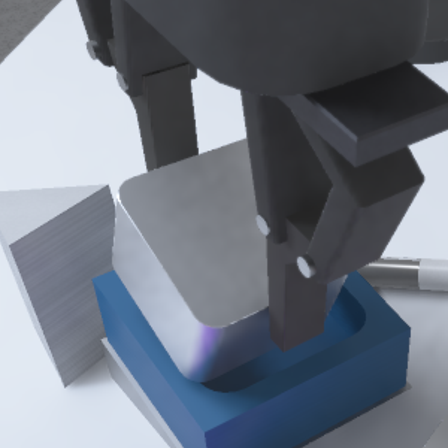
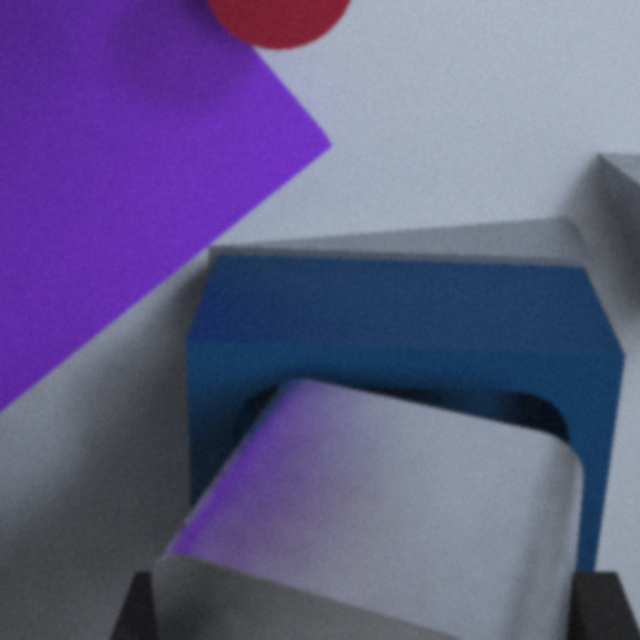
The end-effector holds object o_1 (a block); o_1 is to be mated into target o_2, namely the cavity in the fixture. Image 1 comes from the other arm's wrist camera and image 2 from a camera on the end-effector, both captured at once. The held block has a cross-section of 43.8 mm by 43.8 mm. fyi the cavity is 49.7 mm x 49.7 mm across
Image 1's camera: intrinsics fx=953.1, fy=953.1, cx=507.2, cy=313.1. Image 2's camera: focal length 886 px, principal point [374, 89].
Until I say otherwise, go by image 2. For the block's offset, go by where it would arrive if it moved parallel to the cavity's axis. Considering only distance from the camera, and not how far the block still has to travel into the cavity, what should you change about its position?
Move it farther from the camera
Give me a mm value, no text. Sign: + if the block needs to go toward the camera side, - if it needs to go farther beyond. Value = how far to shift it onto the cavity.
-6.6
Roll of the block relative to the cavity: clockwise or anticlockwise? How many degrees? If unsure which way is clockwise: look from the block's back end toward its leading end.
2° anticlockwise
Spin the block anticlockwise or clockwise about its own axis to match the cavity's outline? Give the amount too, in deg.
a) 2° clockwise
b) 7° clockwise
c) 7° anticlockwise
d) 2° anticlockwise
a
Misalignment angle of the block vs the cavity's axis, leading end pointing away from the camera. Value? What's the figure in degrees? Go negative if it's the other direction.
-1
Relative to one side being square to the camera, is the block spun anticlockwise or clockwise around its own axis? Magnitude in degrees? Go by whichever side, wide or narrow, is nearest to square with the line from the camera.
15° anticlockwise
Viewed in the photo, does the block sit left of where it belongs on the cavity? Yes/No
No
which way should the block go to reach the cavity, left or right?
left
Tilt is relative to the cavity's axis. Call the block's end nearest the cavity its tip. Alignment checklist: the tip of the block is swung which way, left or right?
right
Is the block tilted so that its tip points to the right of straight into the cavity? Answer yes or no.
yes
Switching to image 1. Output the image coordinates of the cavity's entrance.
[252, 303]
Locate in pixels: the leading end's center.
[223, 287]
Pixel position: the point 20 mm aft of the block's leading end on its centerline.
[233, 250]
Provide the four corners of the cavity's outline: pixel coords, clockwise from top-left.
[125, 283], [283, 220], [378, 323], [215, 403]
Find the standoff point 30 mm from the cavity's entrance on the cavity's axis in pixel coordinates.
[245, 223]
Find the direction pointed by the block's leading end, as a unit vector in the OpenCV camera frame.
[-0.38, 0.45, 0.81]
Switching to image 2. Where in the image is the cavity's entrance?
[396, 526]
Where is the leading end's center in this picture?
[418, 531]
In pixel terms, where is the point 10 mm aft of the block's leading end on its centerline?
[396, 588]
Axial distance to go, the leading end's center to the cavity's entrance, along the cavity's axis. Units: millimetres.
7.9 mm
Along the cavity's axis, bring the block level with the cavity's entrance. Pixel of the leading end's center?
[416, 490]
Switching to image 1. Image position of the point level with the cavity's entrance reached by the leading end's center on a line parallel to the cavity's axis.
[225, 307]
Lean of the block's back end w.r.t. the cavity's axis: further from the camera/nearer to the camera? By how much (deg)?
17° nearer
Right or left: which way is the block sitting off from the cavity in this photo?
left
